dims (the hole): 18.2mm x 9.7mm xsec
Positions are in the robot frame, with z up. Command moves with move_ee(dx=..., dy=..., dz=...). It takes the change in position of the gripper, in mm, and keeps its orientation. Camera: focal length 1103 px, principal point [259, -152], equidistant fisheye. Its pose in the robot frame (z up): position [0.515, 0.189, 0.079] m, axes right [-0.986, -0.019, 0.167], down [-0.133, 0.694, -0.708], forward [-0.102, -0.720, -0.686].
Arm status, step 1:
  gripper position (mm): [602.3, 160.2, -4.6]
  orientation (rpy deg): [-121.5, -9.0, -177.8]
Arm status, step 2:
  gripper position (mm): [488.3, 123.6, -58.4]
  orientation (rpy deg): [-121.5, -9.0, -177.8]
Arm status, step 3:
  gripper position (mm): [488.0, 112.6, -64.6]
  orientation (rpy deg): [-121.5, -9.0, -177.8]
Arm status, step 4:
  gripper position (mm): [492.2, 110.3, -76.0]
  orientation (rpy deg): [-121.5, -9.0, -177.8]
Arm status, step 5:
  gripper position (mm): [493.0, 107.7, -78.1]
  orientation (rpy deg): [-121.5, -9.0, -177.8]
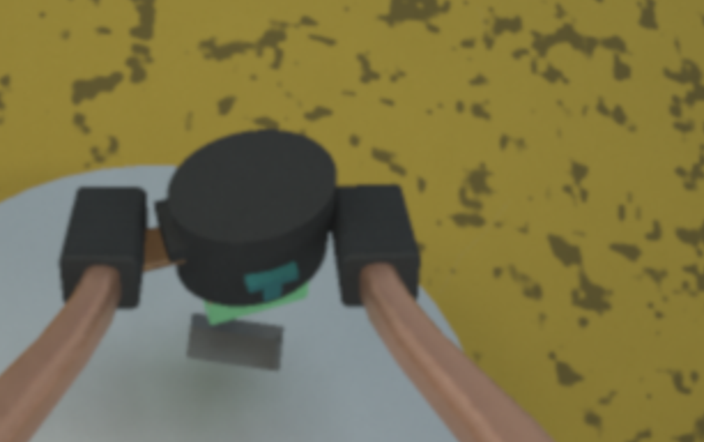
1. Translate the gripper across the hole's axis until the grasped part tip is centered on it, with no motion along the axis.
move_ee(dx=-0.4, dy=2.3, dz=0.0)
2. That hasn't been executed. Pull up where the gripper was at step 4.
[492.2, 110.3, -76.0]
